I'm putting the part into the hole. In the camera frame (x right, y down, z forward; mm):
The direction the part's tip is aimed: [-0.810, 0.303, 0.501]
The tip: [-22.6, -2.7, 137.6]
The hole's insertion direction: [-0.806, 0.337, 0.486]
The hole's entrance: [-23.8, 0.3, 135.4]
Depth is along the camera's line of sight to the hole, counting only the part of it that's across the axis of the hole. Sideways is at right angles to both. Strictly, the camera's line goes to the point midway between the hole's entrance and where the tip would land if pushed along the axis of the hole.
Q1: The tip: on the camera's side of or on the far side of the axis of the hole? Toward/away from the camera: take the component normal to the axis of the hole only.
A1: Far side
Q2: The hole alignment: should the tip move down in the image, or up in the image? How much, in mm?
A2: 2.1 mm down
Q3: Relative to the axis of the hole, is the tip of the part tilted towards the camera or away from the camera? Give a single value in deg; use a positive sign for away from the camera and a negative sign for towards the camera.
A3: 1.2
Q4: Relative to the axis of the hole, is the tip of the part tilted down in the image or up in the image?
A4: Up
